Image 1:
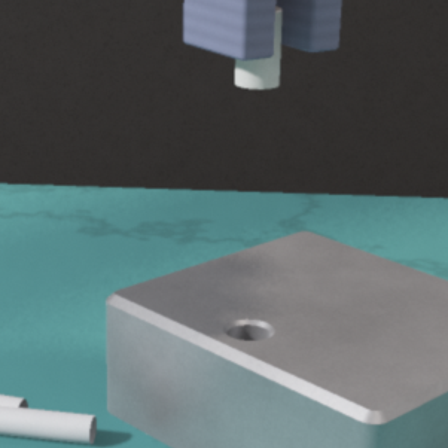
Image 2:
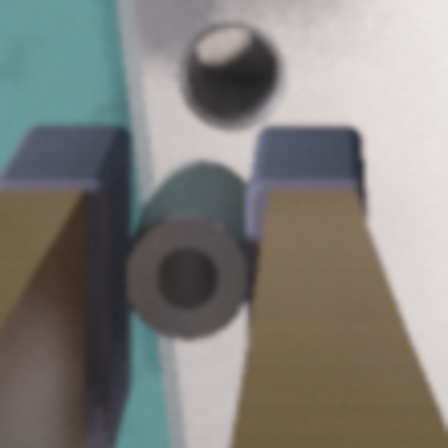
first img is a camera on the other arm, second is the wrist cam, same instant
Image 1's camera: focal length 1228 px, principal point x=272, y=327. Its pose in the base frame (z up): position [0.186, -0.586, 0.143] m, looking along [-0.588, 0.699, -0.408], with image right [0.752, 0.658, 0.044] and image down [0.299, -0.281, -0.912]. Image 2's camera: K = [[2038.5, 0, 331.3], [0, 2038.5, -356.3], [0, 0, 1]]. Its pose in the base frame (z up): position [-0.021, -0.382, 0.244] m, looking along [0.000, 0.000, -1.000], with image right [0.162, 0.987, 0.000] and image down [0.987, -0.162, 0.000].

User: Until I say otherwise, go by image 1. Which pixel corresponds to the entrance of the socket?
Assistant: x=249, y=330

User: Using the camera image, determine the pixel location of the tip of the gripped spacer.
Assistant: x=256, y=83

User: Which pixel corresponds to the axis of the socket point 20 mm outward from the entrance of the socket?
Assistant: x=252, y=245

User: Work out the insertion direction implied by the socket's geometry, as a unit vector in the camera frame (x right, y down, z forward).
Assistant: [-0.04, 0.91, 0.41]

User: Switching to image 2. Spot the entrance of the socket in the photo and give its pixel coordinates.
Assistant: x=232, y=77

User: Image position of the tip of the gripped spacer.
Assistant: x=200, y=217

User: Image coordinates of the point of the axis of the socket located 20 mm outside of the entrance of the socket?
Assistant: x=222, y=122

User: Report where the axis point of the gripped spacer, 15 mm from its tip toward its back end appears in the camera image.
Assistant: x=187, y=277

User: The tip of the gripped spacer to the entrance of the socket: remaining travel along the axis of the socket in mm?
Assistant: 54.8 mm

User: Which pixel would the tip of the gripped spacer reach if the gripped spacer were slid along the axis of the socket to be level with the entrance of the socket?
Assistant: x=234, y=69

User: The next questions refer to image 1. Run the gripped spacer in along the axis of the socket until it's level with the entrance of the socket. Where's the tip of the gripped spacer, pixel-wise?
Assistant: x=247, y=328
